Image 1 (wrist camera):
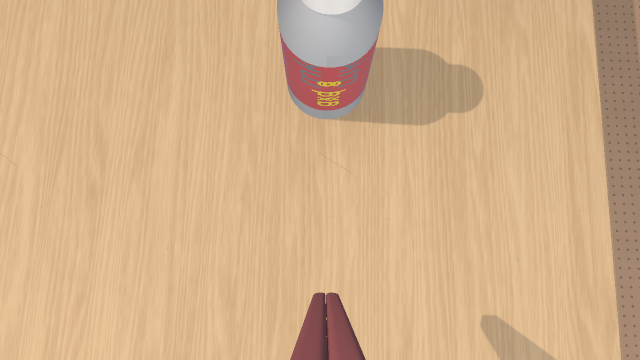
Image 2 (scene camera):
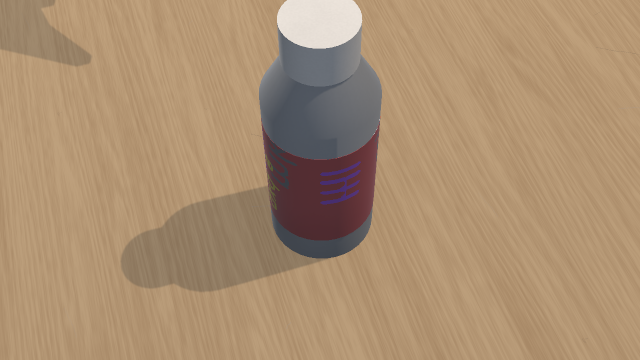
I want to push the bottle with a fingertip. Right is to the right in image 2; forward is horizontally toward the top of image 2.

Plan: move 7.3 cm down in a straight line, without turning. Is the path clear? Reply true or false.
true
